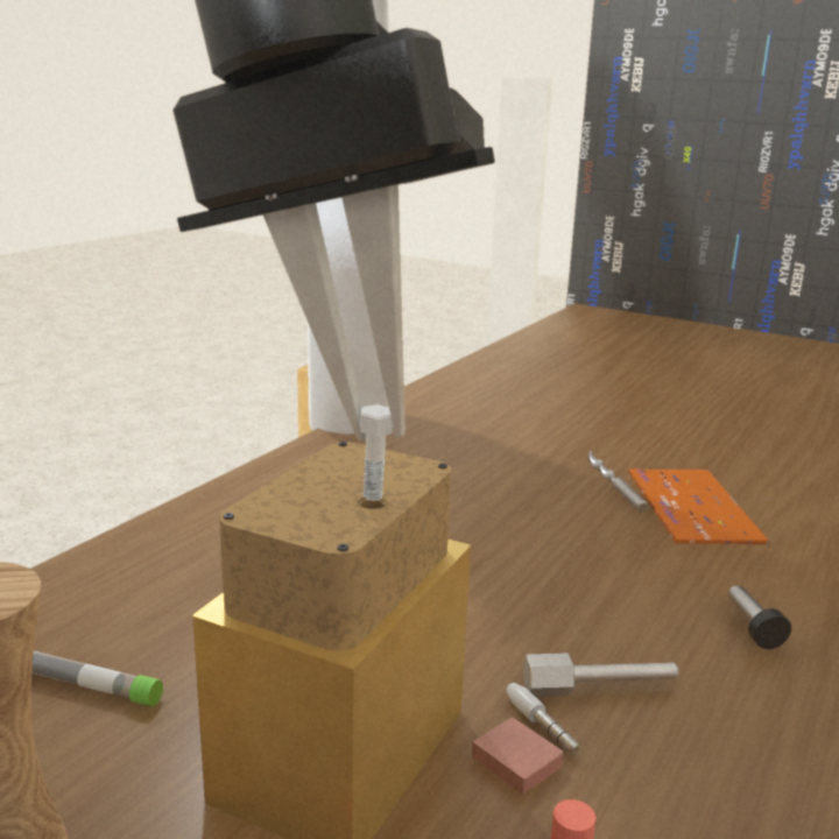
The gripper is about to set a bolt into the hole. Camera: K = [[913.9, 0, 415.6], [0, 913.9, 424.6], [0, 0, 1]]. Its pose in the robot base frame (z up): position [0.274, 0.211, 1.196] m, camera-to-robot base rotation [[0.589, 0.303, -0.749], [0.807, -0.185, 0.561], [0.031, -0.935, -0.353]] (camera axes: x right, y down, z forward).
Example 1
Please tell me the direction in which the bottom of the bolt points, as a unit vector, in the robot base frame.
[-0.05, -0.01, -1.00]
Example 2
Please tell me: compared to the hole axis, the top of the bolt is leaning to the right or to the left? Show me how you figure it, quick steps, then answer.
Bottom at (372, 496)
30 mm back along its center line: (376, 428)
If it were straight, that would be at (373, 427)
The difference has a component of 2.7 px to the right
At about 2.54 px/mm, that's 2.7 / 2.54 = 1.1 mm
Its top leans asin(1.1 / 30) = 2° that way, so its bottom points to the left
=> Right
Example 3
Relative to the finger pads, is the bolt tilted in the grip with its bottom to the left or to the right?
Left
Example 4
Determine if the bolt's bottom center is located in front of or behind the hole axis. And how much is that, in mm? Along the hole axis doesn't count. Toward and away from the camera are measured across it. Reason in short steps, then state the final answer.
Bottom at (372, 496), hole at (372, 502)
Gap along the axis ≈ 2.1 mm
Pushed straight in, it lands at (372, 500)
Its miss has a component of 1.4 px away from the viewer
Scale that way ≈ 1.07 px/mm
Offset = 1.4 / 1.07 = 1.3 mm
=> Behind, 1.3 mm
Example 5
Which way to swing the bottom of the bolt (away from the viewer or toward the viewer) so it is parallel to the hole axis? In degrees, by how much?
Toward, 2°
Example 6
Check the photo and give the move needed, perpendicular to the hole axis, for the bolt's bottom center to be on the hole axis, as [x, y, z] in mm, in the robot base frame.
[1.1, -0.8, 0.0]
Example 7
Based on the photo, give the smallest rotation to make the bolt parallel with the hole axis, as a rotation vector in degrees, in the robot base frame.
[0, -3, 0]
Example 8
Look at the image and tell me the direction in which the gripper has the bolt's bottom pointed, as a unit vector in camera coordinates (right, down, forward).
[-0.07, 0.92, 0.39]
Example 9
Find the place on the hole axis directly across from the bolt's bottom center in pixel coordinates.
(372, 497)
